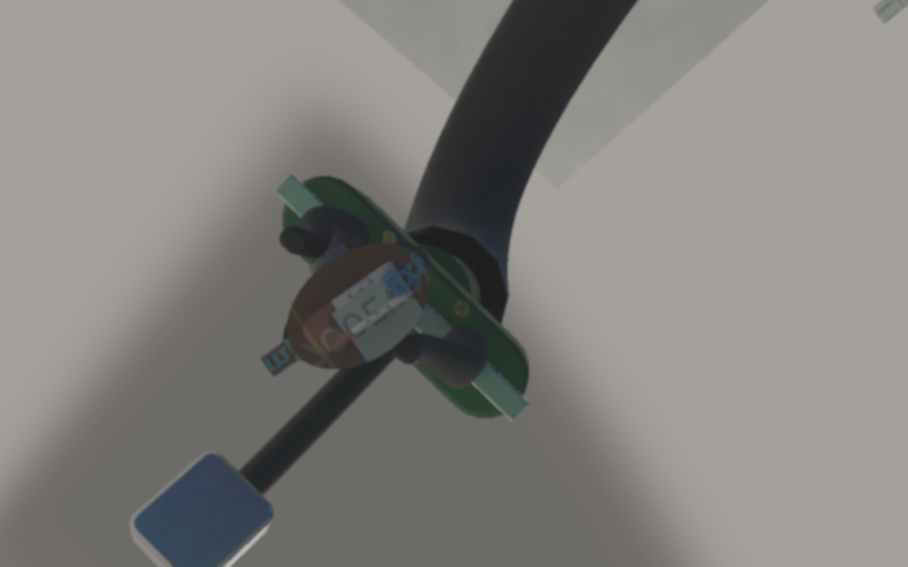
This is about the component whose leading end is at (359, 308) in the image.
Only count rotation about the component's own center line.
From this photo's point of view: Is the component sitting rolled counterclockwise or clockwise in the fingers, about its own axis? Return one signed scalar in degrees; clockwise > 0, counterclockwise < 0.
11
